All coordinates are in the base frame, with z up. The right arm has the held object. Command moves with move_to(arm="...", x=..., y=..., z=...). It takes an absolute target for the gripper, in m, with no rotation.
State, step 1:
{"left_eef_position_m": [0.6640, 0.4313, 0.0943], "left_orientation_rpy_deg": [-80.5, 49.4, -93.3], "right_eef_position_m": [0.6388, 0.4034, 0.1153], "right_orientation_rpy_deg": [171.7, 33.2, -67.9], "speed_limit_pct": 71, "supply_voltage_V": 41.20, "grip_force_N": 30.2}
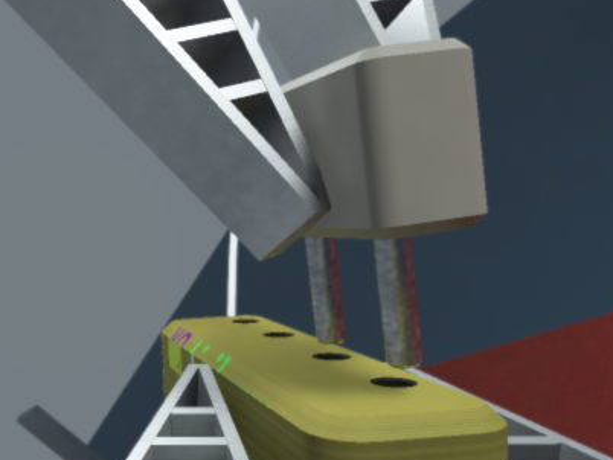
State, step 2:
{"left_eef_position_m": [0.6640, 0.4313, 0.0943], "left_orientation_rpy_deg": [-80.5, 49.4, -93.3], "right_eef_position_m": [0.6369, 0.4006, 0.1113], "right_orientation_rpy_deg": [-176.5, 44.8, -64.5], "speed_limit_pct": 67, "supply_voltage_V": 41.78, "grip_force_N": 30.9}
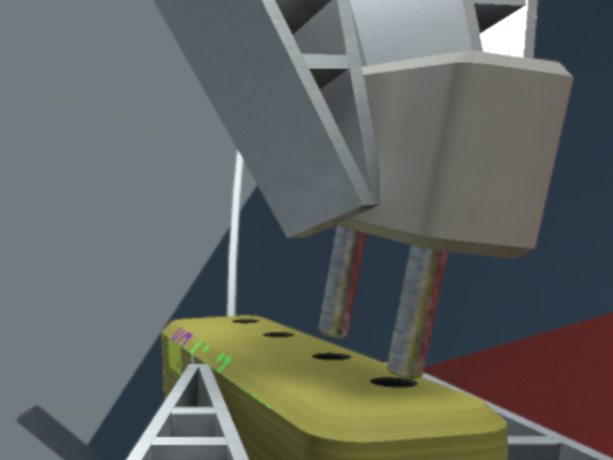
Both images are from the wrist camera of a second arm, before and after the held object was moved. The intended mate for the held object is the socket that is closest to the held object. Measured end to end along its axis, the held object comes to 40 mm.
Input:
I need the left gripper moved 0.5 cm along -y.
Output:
move_to(arm="left", x=0.6640, y=0.4263, z=0.0943)
